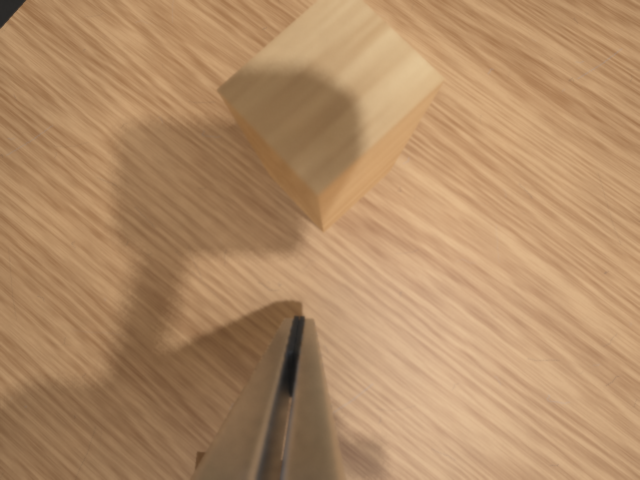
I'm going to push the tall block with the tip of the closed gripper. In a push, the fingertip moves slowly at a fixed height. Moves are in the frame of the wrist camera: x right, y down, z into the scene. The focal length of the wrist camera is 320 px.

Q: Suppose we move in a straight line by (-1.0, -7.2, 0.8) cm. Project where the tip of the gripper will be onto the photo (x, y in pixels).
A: (273, 135)

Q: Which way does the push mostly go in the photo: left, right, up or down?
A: up

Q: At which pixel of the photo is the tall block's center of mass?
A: (329, 143)

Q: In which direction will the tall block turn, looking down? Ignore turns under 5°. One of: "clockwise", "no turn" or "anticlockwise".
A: clockwise

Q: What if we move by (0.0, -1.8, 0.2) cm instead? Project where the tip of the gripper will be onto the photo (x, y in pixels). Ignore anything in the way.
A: (300, 282)

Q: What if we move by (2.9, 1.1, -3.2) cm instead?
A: (409, 420)

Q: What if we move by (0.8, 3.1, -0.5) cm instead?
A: (323, 433)

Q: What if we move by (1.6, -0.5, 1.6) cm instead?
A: (342, 312)

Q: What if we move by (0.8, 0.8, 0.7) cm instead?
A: (322, 352)
